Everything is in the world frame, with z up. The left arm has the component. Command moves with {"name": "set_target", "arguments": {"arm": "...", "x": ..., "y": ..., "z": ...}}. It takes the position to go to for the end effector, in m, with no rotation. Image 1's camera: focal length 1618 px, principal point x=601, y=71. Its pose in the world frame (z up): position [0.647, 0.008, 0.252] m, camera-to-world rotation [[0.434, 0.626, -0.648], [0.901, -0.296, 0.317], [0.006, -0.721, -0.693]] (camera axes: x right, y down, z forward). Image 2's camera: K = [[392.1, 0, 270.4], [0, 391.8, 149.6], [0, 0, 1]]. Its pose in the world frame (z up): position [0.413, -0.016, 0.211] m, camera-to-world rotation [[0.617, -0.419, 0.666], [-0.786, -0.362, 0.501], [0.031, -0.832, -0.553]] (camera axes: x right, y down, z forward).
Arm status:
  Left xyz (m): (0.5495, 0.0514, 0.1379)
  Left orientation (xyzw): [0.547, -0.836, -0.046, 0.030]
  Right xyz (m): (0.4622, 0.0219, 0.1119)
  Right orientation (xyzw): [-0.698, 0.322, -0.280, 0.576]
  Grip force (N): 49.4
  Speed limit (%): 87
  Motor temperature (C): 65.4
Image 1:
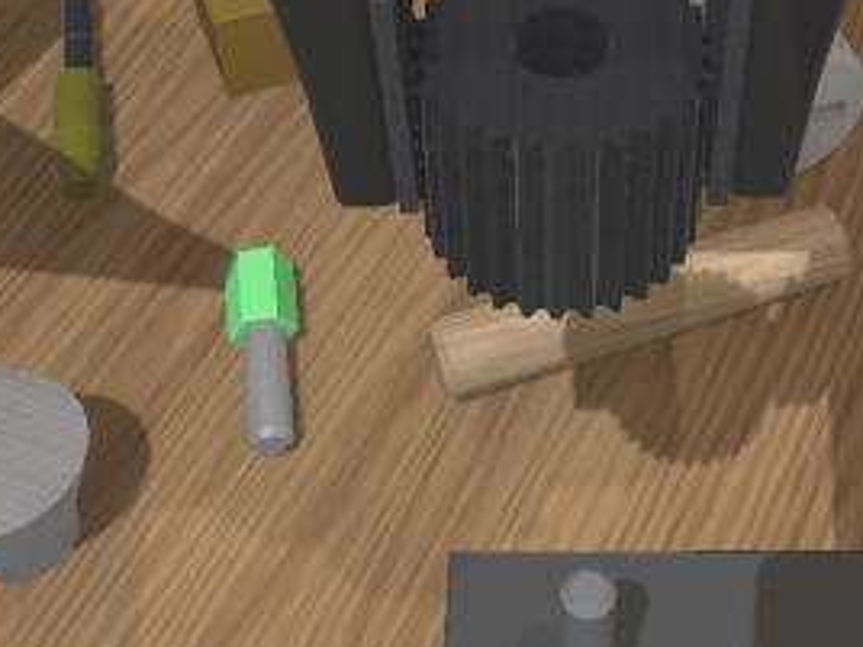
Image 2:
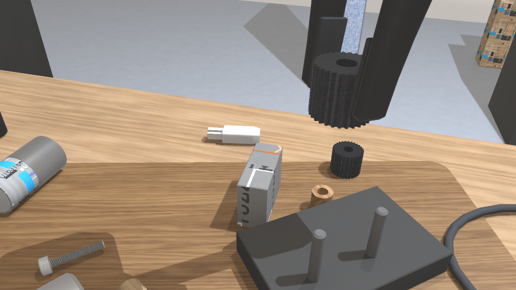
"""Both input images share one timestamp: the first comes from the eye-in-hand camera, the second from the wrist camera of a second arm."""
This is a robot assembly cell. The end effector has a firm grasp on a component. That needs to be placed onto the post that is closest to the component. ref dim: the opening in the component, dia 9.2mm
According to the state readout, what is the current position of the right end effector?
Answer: (0.4622, 0.0219, 0.1119)

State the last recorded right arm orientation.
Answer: [-0.698, 0.322, -0.280, 0.576]
